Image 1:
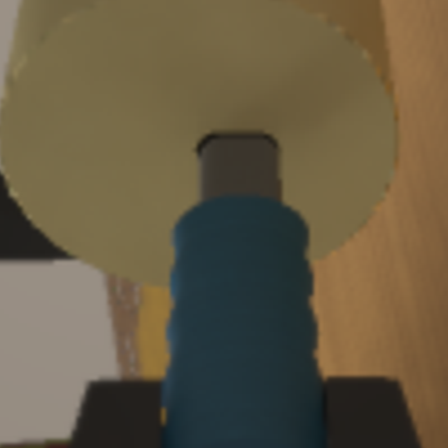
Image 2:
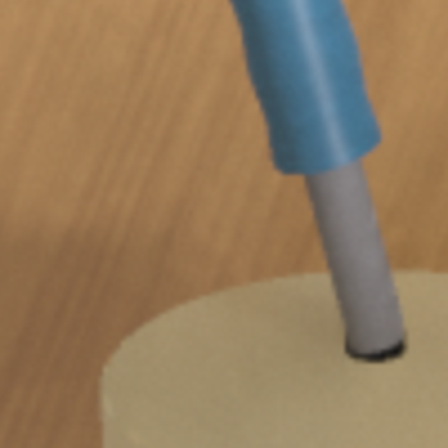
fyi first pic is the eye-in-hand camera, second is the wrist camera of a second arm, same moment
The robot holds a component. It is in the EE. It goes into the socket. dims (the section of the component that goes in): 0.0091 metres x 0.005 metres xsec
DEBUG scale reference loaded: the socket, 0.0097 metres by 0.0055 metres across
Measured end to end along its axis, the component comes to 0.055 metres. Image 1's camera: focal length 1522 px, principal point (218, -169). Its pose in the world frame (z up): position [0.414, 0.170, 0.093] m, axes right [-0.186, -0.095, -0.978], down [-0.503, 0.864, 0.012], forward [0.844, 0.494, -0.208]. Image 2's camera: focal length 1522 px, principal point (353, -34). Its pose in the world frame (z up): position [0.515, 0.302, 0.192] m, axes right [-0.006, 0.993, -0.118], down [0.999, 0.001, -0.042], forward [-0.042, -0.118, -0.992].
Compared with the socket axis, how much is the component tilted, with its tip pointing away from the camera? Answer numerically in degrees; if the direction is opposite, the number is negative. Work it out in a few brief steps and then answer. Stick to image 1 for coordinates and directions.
If it were straight, the component would be seen about 42° from end-on
It's seen about 28° from end-on
Its rear end leans 42 - 28 = 14° closer to the camera, so its tip points farther from the camera
So: 14

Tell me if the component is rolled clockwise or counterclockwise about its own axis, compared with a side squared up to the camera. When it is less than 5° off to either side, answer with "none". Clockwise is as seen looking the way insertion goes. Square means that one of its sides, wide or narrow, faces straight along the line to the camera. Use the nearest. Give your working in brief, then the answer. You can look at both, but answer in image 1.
Across its tip, its midline runs from (202, 155) to (276, 155)
Square to the camera, that would run from (202, 156) to (276, 155)
So it's rolled about 0°
So: none
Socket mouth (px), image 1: (237, 150)
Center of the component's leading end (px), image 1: (239, 155)
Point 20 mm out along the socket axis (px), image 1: (238, 281)
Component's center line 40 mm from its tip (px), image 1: (243, 370)
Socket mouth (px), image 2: (375, 340)
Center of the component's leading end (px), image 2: (377, 332)
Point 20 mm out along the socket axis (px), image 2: (371, 123)
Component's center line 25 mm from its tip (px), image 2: (305, 68)
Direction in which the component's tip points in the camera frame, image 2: [0.25, 0.96, 0.14]
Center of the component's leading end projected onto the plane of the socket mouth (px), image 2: (377, 339)
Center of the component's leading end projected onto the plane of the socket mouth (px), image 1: (239, 151)

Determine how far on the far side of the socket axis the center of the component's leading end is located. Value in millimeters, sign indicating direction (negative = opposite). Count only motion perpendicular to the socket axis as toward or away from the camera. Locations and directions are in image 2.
0.2
